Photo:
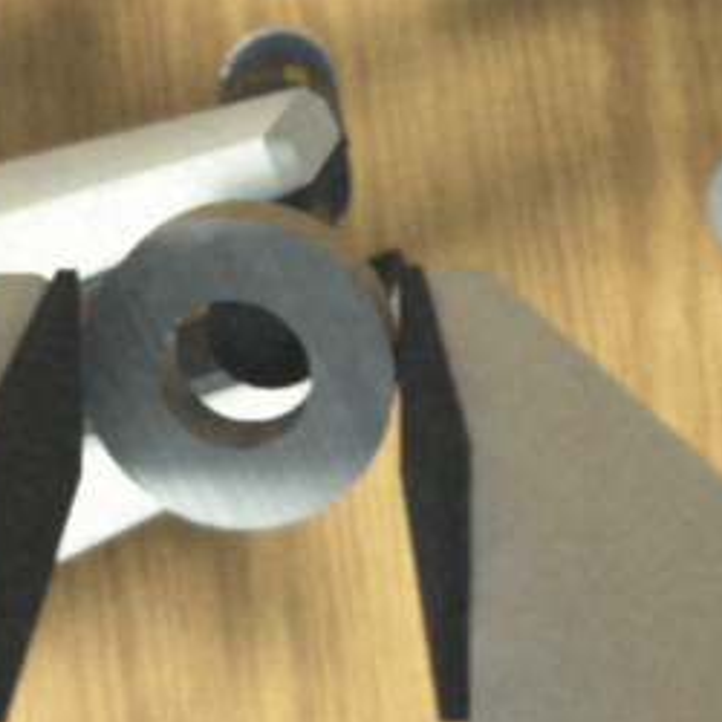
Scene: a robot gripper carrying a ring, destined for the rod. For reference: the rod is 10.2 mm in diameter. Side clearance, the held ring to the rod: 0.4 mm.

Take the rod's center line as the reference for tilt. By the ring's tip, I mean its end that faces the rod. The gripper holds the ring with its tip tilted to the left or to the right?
The tip is tilted to the right.

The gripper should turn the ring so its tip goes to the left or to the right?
So the tip goes to the left.

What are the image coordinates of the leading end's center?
(247, 348)

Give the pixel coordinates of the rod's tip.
(272, 327)

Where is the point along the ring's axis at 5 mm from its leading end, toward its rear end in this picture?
(234, 374)

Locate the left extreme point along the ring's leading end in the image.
(98, 331)

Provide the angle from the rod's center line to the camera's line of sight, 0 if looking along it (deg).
20

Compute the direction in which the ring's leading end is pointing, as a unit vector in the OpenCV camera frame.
[0.14, -0.12, 0.98]

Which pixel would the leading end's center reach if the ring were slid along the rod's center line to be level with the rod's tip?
(249, 326)
